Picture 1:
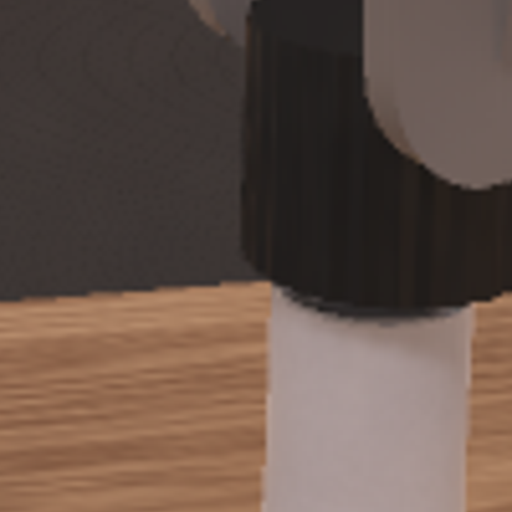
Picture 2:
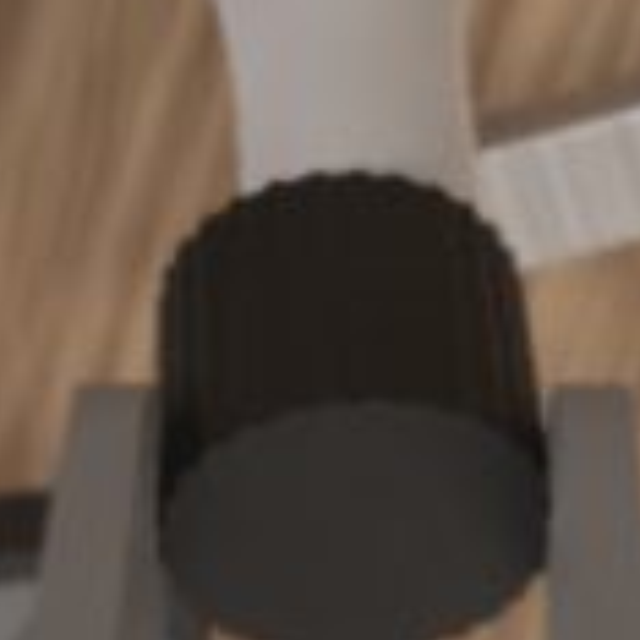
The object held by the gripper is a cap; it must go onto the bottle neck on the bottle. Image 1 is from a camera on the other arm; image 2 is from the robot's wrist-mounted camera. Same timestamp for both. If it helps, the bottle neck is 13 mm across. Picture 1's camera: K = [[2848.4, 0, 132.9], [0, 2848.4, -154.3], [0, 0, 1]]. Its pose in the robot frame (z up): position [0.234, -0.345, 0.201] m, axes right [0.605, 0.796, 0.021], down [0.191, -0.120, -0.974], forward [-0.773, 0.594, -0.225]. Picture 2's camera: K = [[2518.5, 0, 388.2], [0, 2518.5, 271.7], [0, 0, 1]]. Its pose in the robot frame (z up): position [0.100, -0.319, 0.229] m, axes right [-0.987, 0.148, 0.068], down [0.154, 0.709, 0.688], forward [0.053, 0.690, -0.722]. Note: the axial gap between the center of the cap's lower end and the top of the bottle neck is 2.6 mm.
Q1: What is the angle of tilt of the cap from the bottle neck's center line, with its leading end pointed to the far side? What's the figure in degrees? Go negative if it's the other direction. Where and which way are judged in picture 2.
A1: 0.0
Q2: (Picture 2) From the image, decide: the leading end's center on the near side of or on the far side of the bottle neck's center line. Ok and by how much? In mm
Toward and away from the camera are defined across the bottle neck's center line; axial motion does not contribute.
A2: 0 mm
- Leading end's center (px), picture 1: [389, 252]
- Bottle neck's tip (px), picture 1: [372, 283]
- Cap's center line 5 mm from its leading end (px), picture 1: [393, 178]
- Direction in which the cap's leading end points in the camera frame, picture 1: [-0.02, 0.97, 0.23]
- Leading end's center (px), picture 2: [340, 306]
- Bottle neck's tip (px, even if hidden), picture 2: [368, 269]
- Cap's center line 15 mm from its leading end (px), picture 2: [357, 527]
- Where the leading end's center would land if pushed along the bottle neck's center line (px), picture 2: [337, 272]
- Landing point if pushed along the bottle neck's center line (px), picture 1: [388, 291]
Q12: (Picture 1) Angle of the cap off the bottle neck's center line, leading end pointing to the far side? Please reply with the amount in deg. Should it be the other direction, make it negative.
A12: 0.0
